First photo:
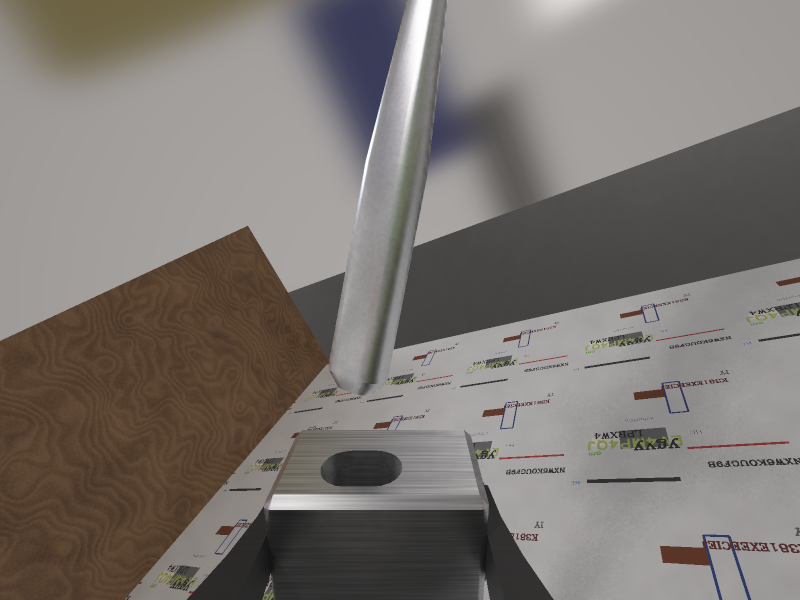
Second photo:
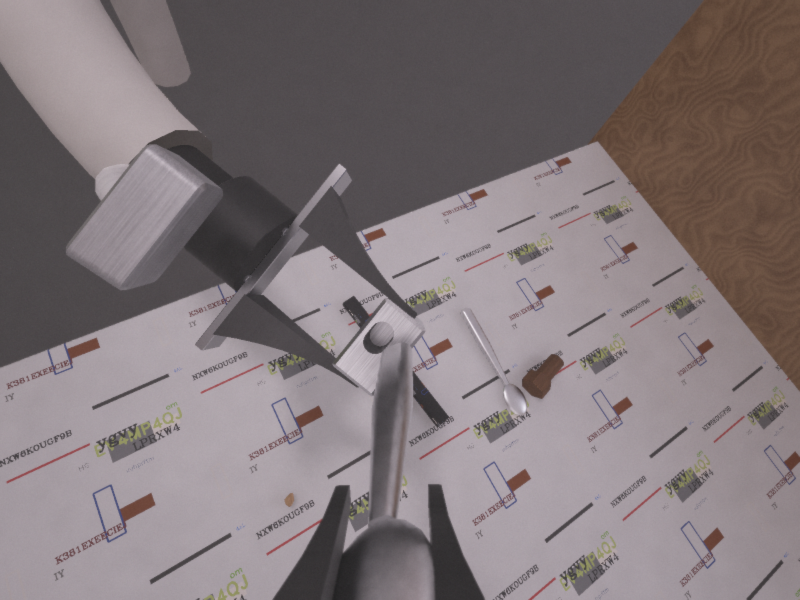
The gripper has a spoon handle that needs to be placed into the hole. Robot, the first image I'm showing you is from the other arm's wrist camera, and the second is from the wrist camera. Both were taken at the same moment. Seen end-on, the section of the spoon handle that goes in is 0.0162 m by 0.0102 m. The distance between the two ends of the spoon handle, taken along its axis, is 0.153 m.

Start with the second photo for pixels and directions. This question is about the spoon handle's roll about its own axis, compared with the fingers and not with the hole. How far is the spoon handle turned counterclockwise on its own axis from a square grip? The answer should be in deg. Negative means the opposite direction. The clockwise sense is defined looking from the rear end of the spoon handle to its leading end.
23
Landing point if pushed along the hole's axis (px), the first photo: [356, 439]

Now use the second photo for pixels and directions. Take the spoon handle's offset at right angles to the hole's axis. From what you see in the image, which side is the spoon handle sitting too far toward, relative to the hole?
The right

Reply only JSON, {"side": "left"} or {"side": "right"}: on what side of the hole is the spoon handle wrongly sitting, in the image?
{"side": "right"}
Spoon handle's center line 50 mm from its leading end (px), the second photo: [392, 399]

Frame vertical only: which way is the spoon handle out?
Toward the bottom

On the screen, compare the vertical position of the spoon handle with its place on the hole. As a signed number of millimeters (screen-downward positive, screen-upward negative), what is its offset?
+5 mm
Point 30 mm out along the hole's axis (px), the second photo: [373, 344]
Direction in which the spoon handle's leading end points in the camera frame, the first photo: [-0.19, 0.98, 0.08]
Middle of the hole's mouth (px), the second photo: [378, 337]
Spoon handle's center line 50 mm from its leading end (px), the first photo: [391, 192]
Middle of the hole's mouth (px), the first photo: [361, 467]
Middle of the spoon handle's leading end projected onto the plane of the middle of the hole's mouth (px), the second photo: [398, 347]

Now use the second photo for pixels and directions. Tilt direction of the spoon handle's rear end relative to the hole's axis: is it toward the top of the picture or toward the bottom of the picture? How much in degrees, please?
Down, 14°

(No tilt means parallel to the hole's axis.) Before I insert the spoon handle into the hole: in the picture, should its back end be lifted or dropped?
Lifted
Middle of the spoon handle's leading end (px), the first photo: [354, 389]
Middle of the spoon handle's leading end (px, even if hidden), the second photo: [397, 351]

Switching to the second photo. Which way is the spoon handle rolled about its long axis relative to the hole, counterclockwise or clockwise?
Clockwise

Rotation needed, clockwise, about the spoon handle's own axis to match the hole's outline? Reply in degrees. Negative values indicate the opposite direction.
-28

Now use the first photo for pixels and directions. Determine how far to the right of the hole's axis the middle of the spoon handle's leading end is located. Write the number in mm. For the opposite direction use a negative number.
-1

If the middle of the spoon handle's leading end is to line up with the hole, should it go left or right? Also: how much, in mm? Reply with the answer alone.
Right, 1 mm
